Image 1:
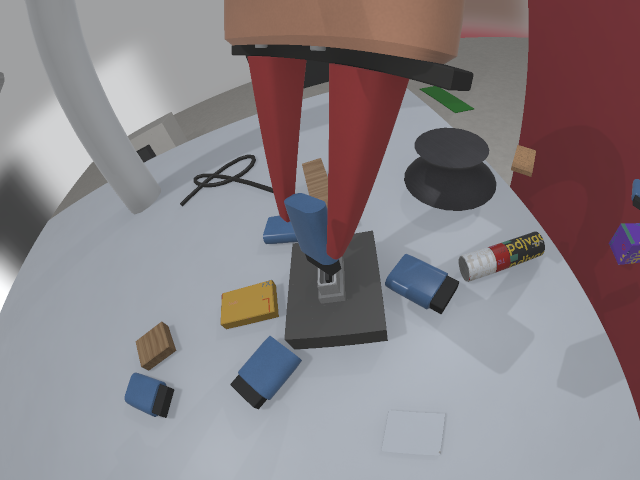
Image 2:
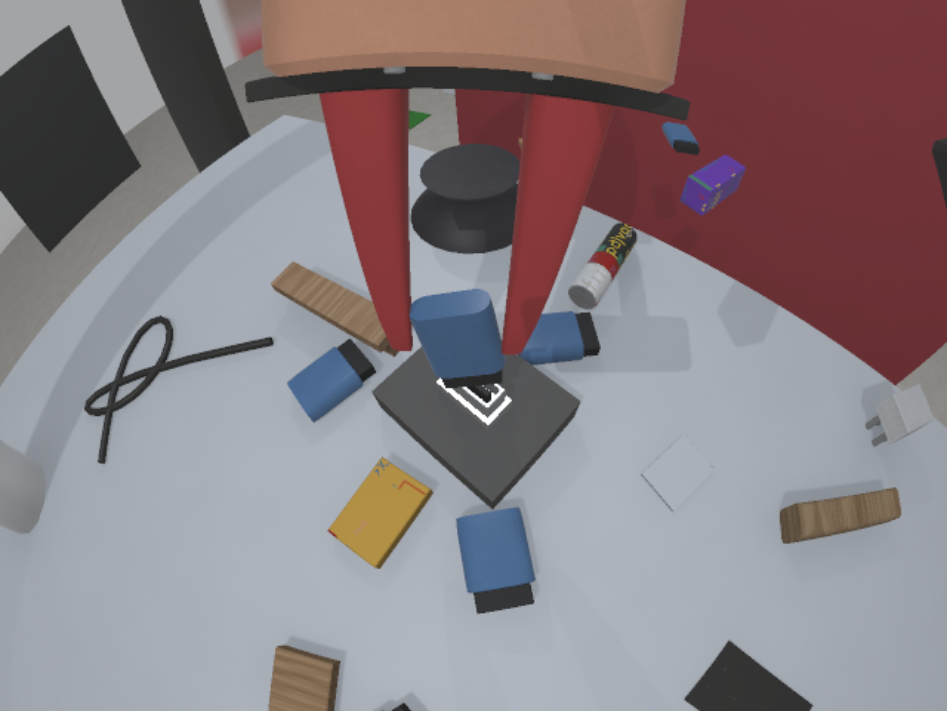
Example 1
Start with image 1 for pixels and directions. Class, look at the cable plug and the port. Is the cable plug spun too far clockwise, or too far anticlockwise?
anticlockwise

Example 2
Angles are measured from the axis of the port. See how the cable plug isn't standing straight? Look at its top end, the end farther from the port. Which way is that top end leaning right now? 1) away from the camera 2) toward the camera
1

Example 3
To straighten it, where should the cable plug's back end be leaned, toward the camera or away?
It should be leaned toward the camera.

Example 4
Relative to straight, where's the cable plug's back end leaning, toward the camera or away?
It's leaning away from the camera.

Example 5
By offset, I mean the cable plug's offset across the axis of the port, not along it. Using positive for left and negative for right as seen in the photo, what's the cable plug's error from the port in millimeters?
+1.3 mm

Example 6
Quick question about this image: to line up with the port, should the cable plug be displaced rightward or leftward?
It should be displaced rightward.

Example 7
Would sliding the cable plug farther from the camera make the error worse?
No
